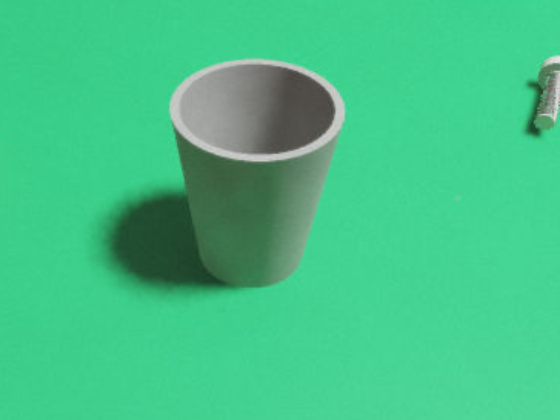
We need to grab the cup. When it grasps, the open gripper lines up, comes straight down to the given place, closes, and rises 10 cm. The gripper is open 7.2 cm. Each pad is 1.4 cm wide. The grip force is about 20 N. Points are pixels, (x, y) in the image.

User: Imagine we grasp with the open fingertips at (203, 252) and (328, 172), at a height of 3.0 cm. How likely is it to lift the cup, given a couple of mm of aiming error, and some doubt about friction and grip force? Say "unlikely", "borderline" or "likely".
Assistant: likely
